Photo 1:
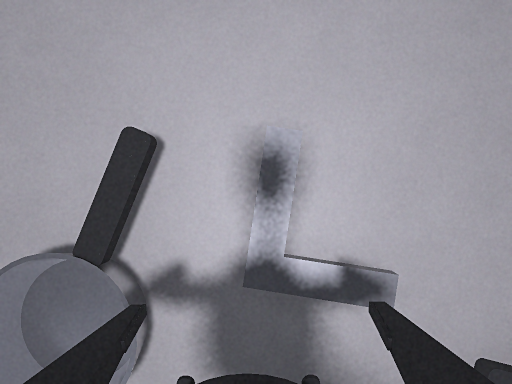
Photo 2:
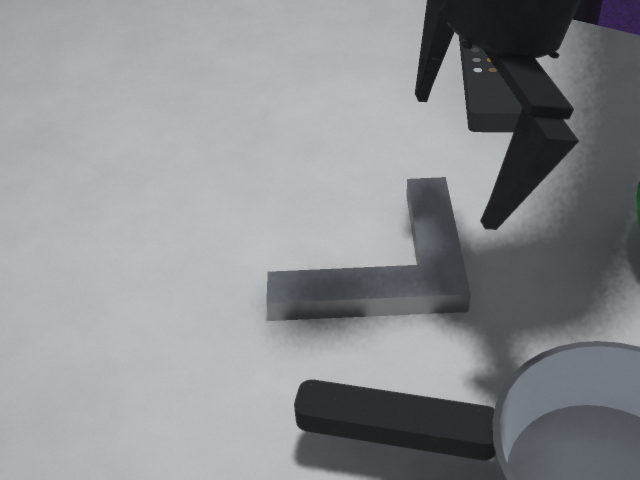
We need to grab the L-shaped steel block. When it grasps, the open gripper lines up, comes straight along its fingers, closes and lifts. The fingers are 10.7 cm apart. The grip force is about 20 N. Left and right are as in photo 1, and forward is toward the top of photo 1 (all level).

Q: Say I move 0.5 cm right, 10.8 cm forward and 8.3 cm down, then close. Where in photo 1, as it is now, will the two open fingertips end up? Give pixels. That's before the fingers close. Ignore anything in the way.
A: (193, 122) and (342, 118)

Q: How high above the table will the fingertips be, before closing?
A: 2.8 cm

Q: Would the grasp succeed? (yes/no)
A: no

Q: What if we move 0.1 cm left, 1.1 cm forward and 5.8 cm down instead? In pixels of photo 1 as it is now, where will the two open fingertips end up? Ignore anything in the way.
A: (175, 263) and (341, 260)

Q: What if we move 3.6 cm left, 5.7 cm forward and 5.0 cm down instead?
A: (118, 193) and (287, 189)
